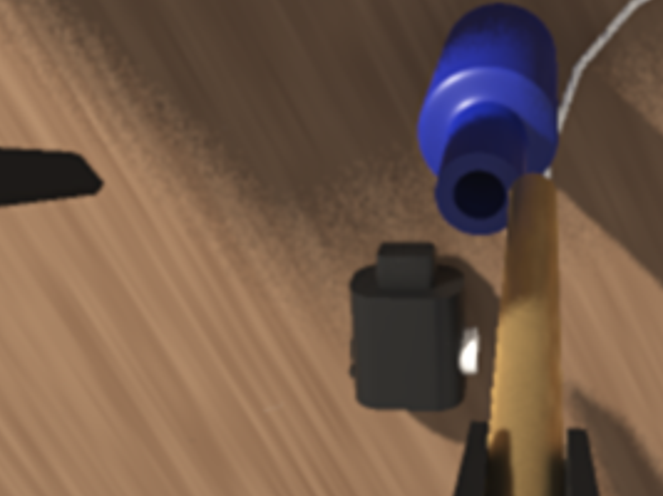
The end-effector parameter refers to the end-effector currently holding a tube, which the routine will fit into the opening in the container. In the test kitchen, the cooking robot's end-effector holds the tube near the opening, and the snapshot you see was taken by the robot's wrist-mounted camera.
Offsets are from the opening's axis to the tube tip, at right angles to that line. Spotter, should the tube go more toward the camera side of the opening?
No
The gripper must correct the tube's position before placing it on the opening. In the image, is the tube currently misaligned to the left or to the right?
To the right
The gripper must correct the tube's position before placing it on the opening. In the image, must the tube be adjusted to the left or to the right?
To the left
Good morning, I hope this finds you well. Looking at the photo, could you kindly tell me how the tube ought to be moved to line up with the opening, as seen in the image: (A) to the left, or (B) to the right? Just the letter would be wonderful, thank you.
A
